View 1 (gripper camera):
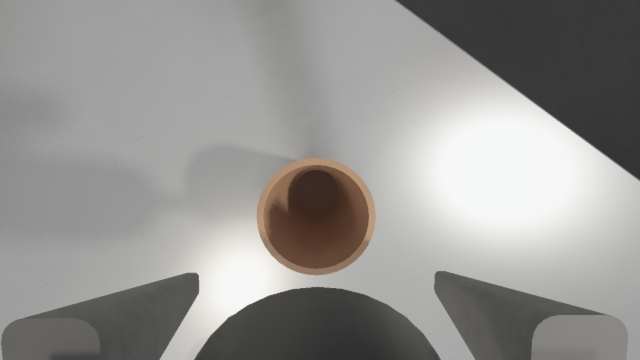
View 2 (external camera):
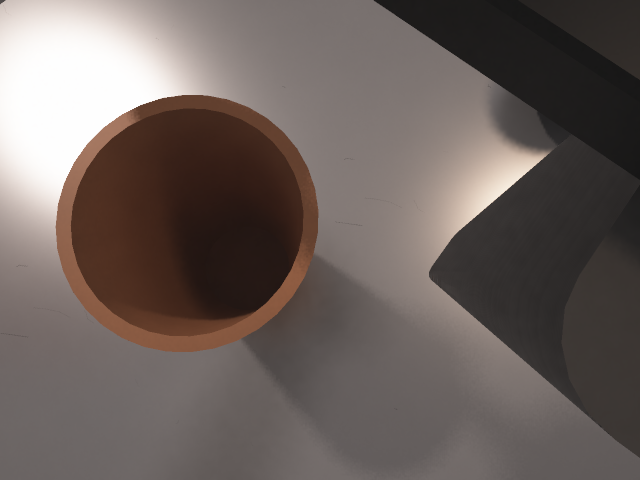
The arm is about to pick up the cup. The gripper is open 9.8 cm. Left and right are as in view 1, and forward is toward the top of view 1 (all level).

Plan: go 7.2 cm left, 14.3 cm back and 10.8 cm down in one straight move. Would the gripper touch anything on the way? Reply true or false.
false
